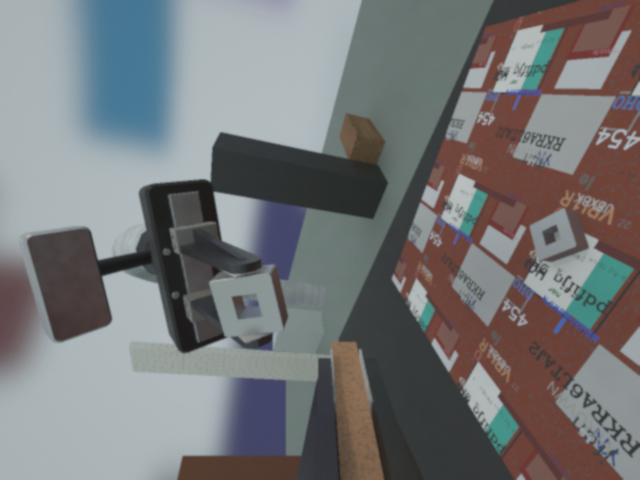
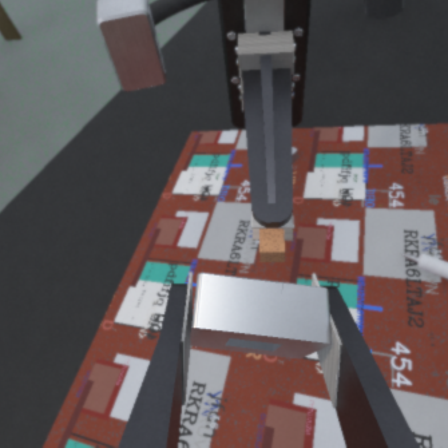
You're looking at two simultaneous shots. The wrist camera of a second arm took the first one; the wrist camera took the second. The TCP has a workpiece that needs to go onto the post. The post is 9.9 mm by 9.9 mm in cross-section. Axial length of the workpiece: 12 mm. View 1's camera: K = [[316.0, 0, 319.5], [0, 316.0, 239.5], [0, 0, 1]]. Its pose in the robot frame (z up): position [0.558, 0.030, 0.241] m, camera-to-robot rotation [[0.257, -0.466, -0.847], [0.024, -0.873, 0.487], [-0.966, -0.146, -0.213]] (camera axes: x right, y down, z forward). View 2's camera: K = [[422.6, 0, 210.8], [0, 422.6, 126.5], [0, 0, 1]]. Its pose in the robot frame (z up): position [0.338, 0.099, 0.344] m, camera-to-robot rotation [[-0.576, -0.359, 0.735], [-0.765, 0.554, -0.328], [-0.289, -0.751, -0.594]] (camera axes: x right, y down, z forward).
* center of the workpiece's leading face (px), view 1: [246, 306]
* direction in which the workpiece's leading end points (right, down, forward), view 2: [0.10, -0.82, 0.56]
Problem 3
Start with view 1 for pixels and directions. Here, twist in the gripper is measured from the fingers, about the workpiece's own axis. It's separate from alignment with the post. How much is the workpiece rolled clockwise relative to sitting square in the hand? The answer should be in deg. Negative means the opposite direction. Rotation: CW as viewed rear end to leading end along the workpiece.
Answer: 4
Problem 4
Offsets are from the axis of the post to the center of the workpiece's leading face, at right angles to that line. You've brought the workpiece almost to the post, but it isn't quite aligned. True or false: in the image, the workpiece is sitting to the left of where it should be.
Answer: True
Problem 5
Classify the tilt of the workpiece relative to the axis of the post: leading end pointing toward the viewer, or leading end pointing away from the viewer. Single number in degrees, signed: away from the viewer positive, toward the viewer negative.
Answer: 4
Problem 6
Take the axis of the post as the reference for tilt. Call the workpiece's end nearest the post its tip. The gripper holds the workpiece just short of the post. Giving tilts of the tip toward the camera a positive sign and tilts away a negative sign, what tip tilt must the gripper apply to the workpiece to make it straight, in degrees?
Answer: +4°
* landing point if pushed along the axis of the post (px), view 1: [229, 339]
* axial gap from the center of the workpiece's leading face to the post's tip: 30.8 mm
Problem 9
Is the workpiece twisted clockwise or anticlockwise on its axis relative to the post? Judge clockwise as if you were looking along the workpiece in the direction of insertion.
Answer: clockwise
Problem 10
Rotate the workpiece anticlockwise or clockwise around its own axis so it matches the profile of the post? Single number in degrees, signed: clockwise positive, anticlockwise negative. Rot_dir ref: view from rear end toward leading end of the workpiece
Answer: -10
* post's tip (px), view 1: [343, 352]
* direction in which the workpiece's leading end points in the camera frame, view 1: [-0.09, 0.28, -0.95]
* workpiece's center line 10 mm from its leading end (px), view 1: [252, 297]
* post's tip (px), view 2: [272, 257]
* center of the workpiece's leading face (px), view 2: [254, 295]
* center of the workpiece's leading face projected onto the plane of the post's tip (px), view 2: [253, 197]
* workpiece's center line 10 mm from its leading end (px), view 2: [252, 335]
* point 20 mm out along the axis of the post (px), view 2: [274, 309]
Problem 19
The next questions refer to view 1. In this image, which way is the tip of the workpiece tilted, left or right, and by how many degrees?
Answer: Left, 5 degrees
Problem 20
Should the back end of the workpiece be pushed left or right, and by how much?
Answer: Left, 5°
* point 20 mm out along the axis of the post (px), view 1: [340, 328]
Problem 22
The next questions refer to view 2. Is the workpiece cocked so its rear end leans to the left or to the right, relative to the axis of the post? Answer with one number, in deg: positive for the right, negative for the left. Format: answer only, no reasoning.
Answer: -3
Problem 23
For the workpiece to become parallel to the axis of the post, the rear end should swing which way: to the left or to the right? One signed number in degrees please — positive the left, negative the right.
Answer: -3
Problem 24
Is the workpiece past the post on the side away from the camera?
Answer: No
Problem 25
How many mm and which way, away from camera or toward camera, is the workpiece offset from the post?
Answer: 46.2 mm toward the camera.
